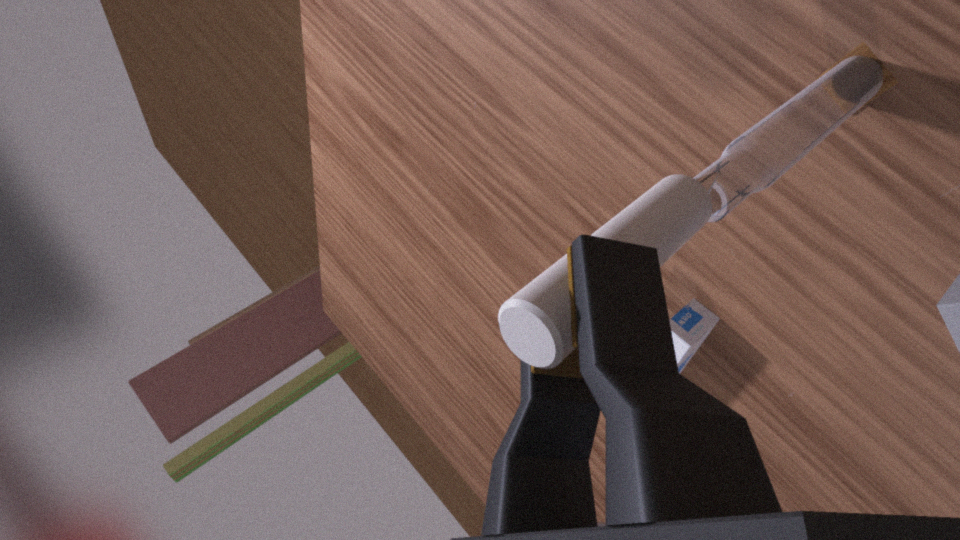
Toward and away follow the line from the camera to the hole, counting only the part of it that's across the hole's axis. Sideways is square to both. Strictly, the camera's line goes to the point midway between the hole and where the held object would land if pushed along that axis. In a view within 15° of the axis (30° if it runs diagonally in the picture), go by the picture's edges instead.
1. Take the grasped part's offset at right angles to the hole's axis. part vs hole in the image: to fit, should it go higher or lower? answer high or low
low
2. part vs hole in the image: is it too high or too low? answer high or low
high
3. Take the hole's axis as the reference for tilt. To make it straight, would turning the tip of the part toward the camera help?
Yes
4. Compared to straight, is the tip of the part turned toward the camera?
No
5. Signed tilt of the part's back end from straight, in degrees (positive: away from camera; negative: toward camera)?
-3°
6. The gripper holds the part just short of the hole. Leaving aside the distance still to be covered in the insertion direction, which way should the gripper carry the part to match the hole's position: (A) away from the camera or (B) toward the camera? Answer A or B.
A
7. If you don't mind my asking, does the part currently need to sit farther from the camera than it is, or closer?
farther
